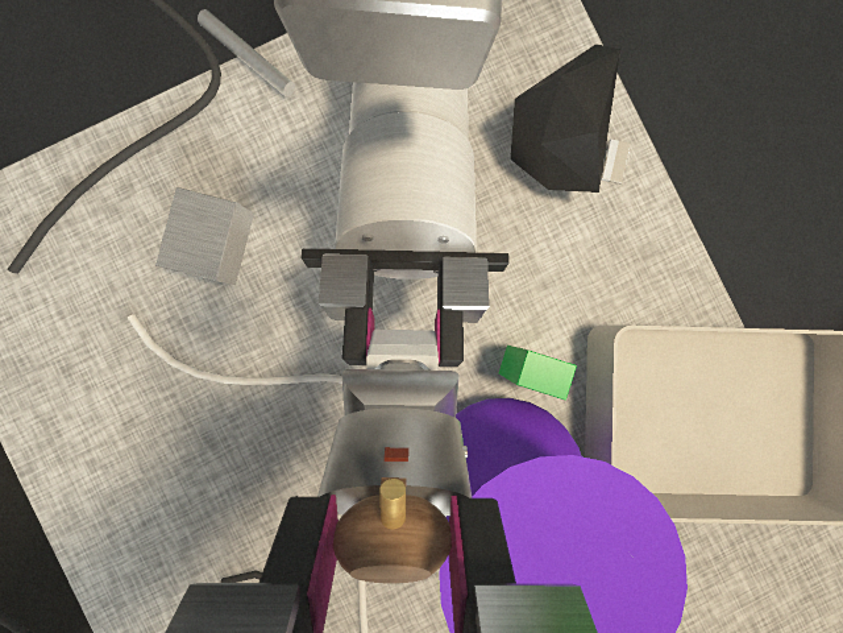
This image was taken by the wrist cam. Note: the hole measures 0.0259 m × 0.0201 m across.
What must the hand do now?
It's lined up and straight, so guide it straight in.
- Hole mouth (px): (402, 379)
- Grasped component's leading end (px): (402, 379)
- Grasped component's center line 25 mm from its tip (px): (399, 417)
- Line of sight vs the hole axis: 33.9°
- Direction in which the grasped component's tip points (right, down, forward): [-0.01, -0.41, 0.91]
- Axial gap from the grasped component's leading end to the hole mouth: 0 mm
